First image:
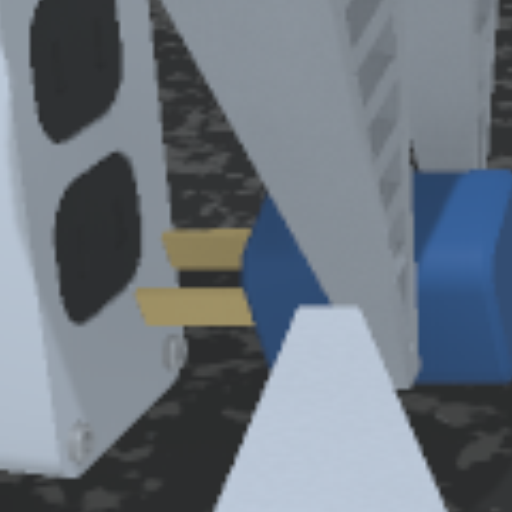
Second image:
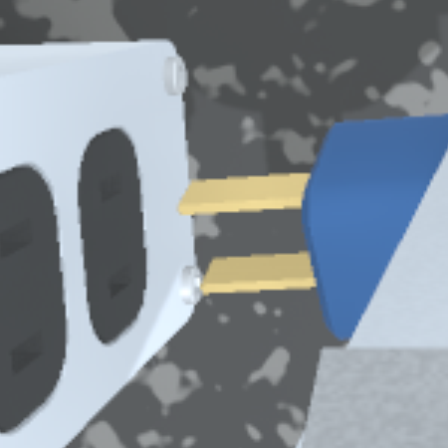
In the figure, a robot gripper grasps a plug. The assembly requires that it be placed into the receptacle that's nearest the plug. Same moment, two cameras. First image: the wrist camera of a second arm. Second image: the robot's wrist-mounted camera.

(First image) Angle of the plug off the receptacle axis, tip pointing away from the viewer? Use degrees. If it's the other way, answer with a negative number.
-2
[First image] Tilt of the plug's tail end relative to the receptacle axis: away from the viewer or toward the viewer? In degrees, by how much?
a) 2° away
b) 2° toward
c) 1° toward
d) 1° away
a
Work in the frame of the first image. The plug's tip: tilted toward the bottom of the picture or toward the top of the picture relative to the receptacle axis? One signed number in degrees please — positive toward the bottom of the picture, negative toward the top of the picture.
4
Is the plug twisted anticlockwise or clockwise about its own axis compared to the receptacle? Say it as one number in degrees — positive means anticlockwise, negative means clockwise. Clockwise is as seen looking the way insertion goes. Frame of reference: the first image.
19
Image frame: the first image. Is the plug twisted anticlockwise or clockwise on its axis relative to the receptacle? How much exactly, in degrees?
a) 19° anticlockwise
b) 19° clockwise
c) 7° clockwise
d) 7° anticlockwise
a
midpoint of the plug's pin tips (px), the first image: (153, 277)
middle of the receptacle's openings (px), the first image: (100, 237)
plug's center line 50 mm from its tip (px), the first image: (486, 276)
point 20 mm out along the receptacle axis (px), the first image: (225, 245)
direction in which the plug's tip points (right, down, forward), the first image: [-0.95, 0.00, 0.33]
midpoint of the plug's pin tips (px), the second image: (195, 237)
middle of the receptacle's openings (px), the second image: (116, 234)
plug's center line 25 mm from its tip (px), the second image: (375, 226)
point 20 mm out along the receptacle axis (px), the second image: (266, 230)
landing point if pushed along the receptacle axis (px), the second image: (130, 239)
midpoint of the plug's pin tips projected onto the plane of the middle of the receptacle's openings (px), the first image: (98, 273)
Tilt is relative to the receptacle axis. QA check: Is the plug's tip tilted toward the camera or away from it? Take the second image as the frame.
The tip is tilted 4° away from the camera.
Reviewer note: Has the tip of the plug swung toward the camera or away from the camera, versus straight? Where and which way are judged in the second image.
The tip has swung 4° away from the camera.
